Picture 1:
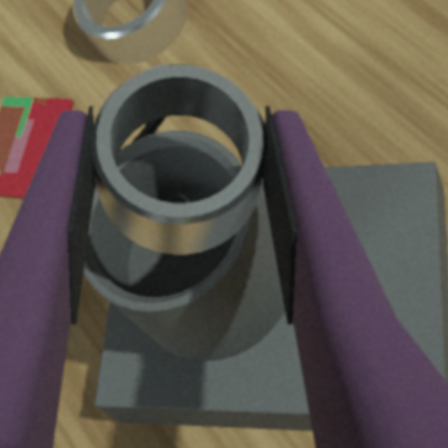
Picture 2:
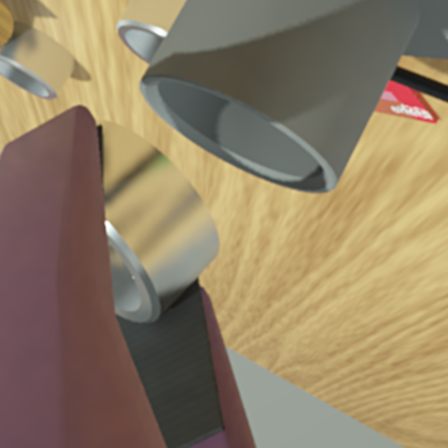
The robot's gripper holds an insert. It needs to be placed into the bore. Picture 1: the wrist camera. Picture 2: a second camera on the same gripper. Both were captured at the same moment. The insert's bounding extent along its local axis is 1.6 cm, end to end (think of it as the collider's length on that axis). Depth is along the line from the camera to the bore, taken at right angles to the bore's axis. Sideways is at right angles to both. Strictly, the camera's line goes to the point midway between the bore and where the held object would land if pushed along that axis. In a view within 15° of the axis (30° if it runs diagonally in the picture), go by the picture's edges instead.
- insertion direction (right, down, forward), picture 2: [0.49, -0.83, 0.27]
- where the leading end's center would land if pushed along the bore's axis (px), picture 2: (196, 106)
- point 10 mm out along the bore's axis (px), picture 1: (143, 195)
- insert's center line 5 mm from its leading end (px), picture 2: (128, 211)
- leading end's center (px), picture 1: (178, 173)
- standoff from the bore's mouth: 17.8 mm
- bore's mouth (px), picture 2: (234, 137)
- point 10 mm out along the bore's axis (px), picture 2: (208, 184)
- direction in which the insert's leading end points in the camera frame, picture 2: [0.69, -0.59, 0.43]
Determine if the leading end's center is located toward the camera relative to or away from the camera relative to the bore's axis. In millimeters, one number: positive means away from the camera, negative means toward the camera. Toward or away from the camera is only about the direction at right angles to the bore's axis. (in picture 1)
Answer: -6.5
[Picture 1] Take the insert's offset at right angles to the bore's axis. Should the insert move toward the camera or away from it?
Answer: away
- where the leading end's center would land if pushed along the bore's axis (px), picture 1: (207, 210)
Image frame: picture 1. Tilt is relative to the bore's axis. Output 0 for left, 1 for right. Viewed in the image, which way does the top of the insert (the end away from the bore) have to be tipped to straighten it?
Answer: 0
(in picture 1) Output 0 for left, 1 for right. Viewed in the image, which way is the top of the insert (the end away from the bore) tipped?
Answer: 1
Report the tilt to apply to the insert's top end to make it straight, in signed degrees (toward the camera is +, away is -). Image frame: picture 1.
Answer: -14°
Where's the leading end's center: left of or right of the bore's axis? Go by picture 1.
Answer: right
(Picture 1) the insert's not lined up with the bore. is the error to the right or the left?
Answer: to the right
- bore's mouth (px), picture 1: (160, 215)
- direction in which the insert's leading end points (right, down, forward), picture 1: [0.00, 0.56, 0.83]
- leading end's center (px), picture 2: (148, 192)
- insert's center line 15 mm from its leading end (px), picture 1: (179, 139)
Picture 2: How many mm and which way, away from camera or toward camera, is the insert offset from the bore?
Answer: 6.0 mm toward the camera.
